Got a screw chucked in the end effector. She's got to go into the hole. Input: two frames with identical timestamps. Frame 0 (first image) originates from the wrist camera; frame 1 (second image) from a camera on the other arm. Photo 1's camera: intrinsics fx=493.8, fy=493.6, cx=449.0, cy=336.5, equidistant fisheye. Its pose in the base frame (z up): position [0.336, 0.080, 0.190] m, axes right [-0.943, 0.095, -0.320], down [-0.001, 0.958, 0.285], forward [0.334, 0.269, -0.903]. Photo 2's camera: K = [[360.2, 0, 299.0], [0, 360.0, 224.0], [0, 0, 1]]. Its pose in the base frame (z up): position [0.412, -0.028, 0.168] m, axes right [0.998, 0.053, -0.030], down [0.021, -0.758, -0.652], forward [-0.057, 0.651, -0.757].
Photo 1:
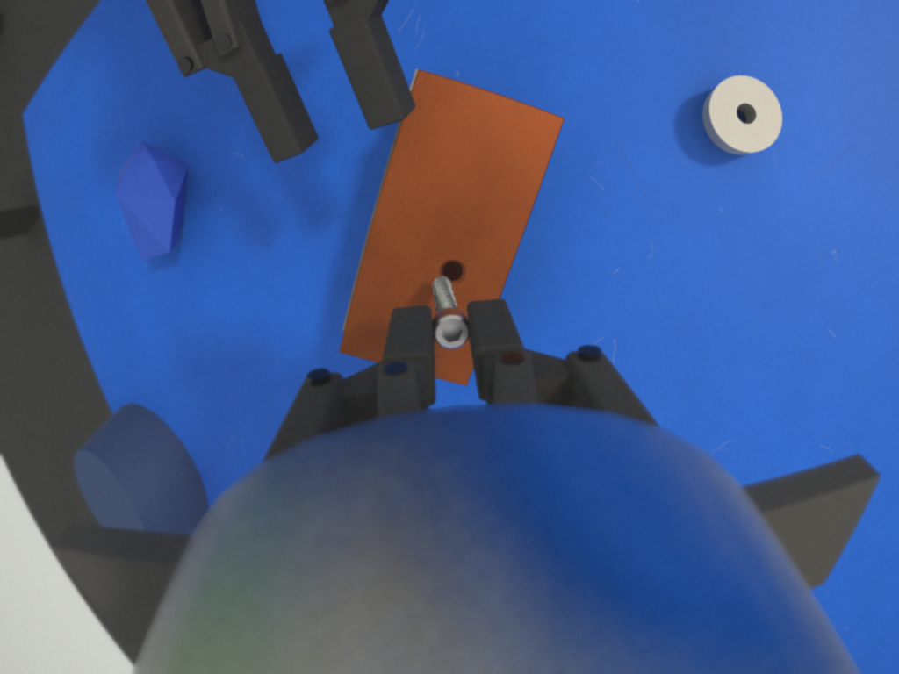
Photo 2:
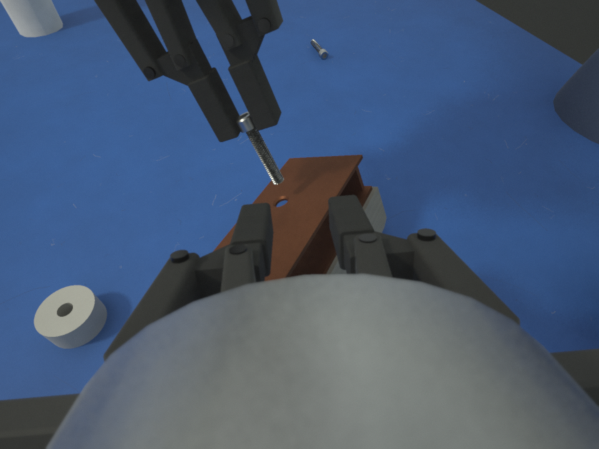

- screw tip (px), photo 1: (441, 284)
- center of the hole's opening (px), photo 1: (452, 272)
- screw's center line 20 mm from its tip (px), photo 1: (446, 308)
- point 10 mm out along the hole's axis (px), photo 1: (453, 281)
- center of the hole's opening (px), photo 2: (280, 201)
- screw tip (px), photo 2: (278, 181)
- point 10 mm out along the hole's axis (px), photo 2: (273, 186)
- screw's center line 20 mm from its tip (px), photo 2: (260, 147)
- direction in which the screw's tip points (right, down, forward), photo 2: [0.40, 0.73, 0.55]
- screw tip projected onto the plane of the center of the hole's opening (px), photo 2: (287, 199)
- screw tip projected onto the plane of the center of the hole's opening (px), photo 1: (441, 273)
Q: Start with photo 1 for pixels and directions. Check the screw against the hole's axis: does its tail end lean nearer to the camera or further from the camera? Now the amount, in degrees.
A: further, 1°
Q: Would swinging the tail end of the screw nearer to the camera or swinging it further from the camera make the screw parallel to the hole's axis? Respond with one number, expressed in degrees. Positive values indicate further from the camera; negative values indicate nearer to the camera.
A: -1
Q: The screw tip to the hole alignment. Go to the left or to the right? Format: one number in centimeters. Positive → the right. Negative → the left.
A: 0.40
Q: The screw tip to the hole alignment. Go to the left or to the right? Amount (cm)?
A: right, 0.40 cm
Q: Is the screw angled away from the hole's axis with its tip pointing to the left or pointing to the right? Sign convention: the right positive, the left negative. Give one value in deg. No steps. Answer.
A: -3
